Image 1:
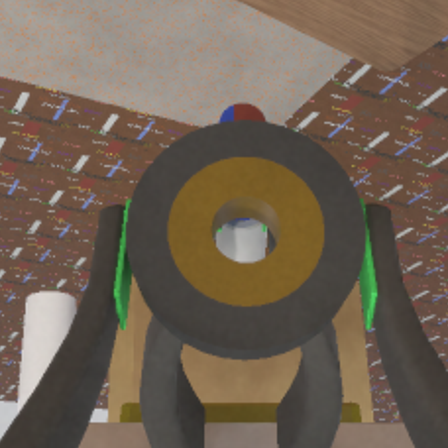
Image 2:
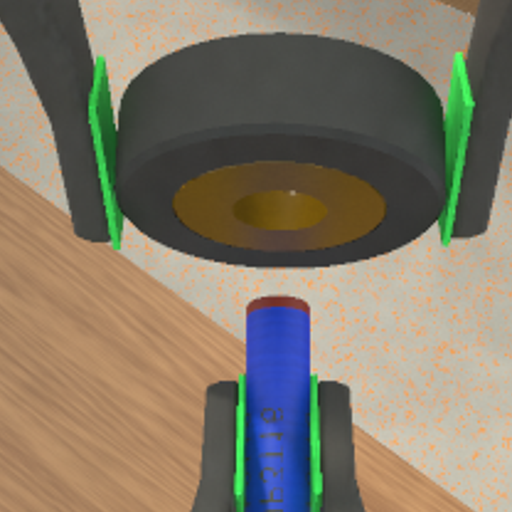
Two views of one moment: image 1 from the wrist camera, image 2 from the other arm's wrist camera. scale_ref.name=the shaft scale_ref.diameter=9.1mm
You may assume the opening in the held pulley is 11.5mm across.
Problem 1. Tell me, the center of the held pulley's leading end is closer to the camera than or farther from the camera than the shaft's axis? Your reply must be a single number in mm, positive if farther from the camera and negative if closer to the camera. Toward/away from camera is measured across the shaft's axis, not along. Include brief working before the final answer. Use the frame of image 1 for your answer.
Image 1: leading end at (244, 248), shaft at (242, 123)
Image 2: leading end at (279, 211), shaft at (278, 307)
Let g be the gap along the axis, d the offset away from image 1's camera, and s the offset to the right in image 1
s ≈ 0.7 mm
In image 1 it looks -22.1 mm out along the axis: 0.46 g + 0.89 d = -22.1
In image 2 it looks 11.5 mm out along the axis: 0.93 g - 0.36 d + 0.01 s = 11.5
Solving: g = 2.3 mm, d = -26.0 mm
So: -26.0

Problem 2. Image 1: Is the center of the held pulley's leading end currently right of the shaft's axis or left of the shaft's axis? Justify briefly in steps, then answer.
Leading end at (244, 248), shaft at (242, 123)
Gap along the axis ≈ 2.3 mm
Pushed straight on, it lands at (244, 252)
Its miss has a component of 3.8 px right
Scale that way ≈ 5.35 px/mm
Offset = 3.8 / 5.35 = 0.7 mm
So: right

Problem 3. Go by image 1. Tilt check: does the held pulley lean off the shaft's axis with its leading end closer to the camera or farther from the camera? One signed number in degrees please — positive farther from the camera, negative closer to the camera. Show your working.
If it were straight, the held pulley would be seen about 19° from end-on
It's seen about 17° from end-on
Its back end leans 19 - 17 = 2° closer to the camera, so its leading end points farther from the camera
So: 2
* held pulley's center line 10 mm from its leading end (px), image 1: (245, 231)
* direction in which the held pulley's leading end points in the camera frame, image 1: [-0.02, 0.34, 0.94]
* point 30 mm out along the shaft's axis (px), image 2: (278, 123)
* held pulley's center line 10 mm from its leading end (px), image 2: (281, 136)
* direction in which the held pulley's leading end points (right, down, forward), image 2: [-0.02, 0.97, -0.25]
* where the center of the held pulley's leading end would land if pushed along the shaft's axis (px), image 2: (279, 228)

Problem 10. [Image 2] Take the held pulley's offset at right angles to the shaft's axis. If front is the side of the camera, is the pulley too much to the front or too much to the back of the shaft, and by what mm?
Too much to the front, 26.1 mm.

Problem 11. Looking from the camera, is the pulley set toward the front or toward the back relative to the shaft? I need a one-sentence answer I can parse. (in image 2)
It is set toward the front.
